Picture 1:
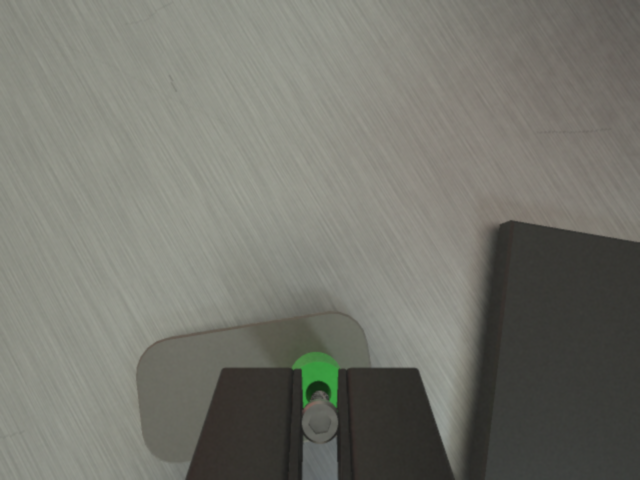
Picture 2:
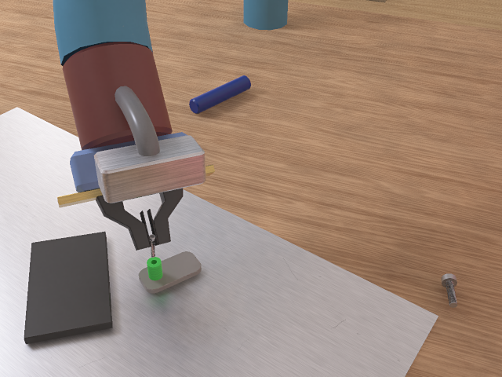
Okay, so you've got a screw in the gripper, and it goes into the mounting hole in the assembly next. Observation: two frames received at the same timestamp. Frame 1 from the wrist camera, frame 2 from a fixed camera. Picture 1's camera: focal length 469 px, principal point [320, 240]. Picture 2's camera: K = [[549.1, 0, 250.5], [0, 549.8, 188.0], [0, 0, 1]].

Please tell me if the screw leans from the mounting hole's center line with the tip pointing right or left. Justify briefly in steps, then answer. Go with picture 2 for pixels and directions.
Tip at [153, 256]
20 mm back along its center line: [152, 238]
If it were straight, that would be at [150, 236]
The difference has a component of 1.5 px right
At about 1.4 px/mm, that's 1.5 / 1.4 = 1.1 mm
Its tail end leans asin(1.1 / 20) = 3° that way, so its tip points left
Answer: Left
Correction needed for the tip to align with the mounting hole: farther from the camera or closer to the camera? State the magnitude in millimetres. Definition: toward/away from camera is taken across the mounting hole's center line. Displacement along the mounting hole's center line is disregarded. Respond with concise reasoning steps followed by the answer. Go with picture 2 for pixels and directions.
Tip at [153, 256], mounting hole at [153, 262]
Gap along the axis ≈ 6.7 mm
Pushed straight in, it lands at [154, 262]
Its miss has a component of 0.3 px closer to the camera
Scale that way ≈ 0.95 px/mm
Offset = 0.3 / 0.95 = 0.3 mm
Answer: 0.3 mm farther
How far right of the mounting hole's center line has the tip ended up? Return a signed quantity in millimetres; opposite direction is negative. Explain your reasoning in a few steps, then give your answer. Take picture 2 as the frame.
Tip at [153, 256], mounting hole at [153, 262]
Gap along the axis ≈ 6.7 mm
Pushed straight in, it lands at [154, 262]
Its miss has a component of 0.1 px right
Scale that way ≈ 1.34 px/mm
Offset = 0.1 / 1.34 = 0.1 mm
Answer: 0.1
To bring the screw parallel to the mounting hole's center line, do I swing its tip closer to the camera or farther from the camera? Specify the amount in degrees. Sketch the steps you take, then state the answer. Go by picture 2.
If it were straight, the screw would be seen about 45° from end-on
It's seen about 40° from end-on
Its tail end leans 45 - 40 = 5° closer to the camera, so its tip points farther from the camera
Answer: 5° closer
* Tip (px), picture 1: [320, 400]
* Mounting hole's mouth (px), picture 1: [318, 394]
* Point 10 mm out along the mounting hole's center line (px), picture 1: [320, 407]
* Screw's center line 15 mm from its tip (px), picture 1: [320, 413]
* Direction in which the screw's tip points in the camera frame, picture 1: [0.00, 0.22, 0.98]
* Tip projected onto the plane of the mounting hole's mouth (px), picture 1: [318, 391]
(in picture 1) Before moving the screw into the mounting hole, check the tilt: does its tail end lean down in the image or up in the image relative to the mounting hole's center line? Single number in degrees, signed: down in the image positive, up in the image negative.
-6
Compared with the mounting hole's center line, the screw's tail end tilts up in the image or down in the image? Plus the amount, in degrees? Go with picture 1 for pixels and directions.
6° up
